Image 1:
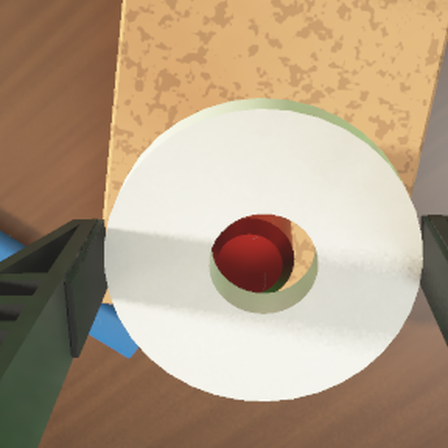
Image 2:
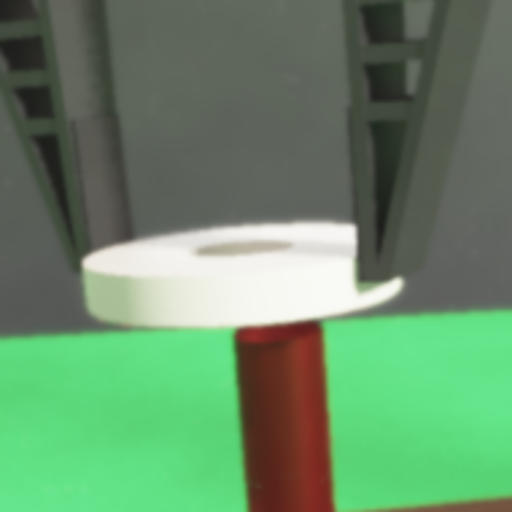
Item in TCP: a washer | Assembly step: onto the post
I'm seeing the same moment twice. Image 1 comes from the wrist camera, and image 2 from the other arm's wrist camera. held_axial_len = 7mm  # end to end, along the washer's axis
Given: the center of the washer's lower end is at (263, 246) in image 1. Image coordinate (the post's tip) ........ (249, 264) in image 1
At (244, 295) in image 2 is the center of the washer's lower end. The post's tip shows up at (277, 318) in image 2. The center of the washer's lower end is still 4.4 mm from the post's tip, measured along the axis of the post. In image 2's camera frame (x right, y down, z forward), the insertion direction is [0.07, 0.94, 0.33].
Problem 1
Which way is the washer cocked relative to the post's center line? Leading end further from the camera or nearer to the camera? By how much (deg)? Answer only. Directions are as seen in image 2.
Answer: 0°

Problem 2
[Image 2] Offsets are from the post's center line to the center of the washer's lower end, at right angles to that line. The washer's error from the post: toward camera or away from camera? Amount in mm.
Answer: Toward camera, 2.9 mm.

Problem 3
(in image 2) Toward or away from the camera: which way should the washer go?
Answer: Away from the camera
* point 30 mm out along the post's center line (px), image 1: (246, 361)
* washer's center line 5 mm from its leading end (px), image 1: (263, 259)
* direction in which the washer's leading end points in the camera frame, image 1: [-0.01, -0.36, 0.93]
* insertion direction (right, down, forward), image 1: [-0.01, -0.36, 0.93]
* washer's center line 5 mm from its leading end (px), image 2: (241, 261)
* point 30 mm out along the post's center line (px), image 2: (262, 114)
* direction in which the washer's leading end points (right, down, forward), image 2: [0.07, 0.94, 0.33]
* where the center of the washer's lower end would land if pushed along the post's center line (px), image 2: (246, 324)
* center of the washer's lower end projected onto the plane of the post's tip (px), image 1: (263, 235)
